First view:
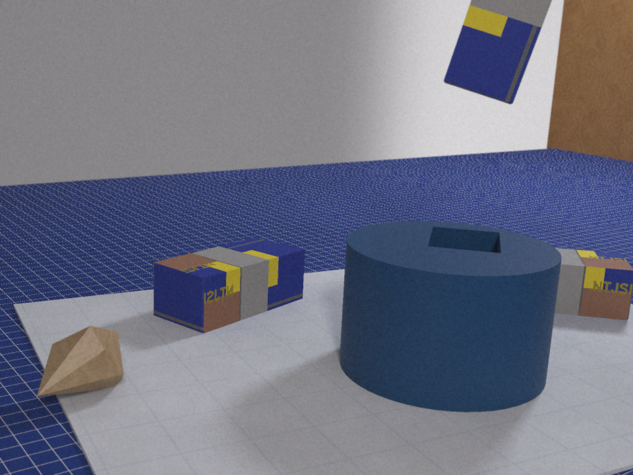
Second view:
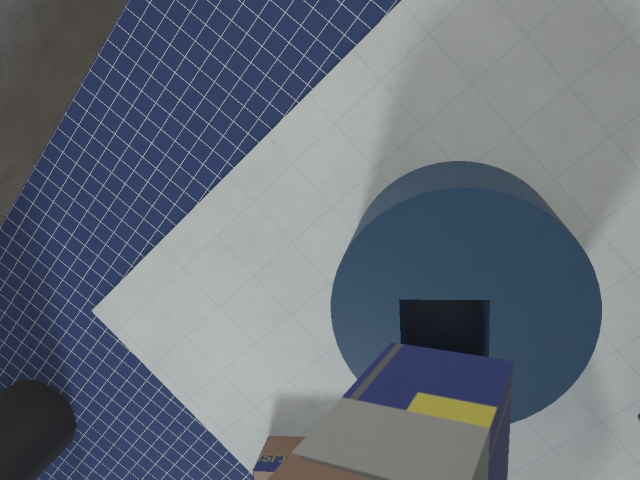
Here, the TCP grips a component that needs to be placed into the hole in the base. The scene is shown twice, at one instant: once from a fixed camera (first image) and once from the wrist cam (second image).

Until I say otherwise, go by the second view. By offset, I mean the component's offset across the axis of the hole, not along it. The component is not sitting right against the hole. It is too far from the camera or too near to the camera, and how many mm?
Too near to the camera, by 17.9 mm.

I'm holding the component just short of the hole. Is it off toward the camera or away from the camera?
It's off toward the camera.

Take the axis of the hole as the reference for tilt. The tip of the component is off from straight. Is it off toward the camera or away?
away

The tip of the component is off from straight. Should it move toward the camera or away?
toward

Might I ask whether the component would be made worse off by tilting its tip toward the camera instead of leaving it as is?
No

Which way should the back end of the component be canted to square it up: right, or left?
It should be canted right.
